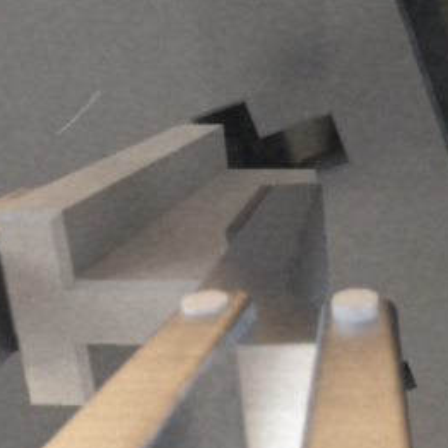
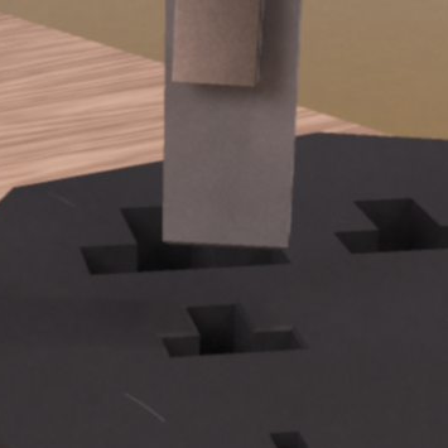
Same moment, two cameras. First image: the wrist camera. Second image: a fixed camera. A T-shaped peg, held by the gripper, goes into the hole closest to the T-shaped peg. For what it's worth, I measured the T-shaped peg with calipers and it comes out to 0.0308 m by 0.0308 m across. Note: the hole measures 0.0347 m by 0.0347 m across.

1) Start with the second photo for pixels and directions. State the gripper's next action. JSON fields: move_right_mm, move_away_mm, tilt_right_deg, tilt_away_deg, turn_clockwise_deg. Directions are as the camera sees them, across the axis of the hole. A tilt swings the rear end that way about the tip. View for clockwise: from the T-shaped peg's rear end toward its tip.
{"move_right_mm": -0.9, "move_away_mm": 0.6, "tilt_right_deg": 0, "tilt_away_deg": 2, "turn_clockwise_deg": -18}
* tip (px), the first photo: (252, 189)
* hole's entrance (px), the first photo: (280, 159)
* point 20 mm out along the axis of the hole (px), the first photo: (262, 177)
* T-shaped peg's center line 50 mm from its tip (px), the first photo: (167, 265)
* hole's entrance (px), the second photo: (223, 326)
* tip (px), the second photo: (230, 226)
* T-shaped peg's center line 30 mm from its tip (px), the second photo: (234, 111)
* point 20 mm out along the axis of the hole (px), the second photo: (226, 254)
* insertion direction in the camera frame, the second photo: [0.01, 0.89, 0.45]
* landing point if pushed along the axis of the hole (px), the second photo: (227, 327)
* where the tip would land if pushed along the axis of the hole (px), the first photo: (278, 162)
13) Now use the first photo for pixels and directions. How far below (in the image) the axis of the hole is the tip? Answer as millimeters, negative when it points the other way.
0.9
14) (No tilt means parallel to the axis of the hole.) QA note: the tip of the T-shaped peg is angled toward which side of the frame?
Right
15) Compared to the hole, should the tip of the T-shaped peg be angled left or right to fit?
Left.
